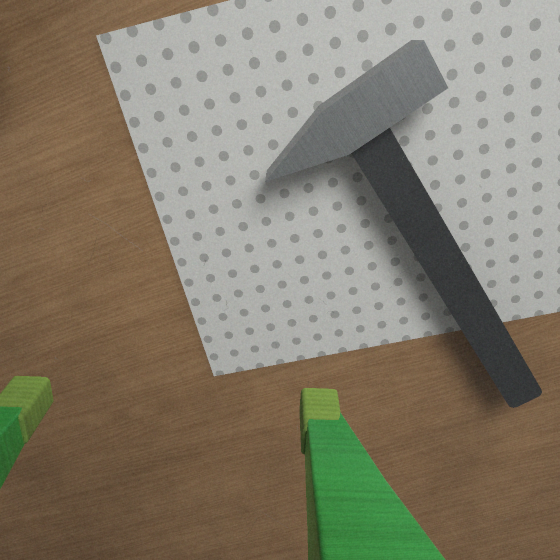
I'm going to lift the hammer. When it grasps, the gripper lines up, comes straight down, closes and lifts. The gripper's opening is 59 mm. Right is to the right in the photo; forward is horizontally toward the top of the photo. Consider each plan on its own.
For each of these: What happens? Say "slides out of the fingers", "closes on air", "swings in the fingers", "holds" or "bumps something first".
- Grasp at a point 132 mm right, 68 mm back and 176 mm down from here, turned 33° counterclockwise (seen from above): swings in the fingers
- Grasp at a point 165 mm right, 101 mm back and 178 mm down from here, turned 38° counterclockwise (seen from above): swings in the fingers
